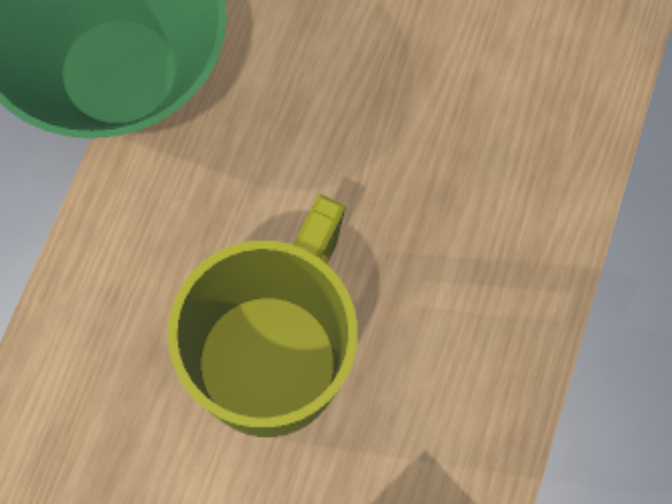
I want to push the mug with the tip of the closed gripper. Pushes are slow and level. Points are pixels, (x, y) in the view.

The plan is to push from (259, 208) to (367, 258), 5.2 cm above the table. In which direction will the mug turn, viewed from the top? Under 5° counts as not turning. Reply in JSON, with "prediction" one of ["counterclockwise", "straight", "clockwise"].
{"prediction": "clockwise"}
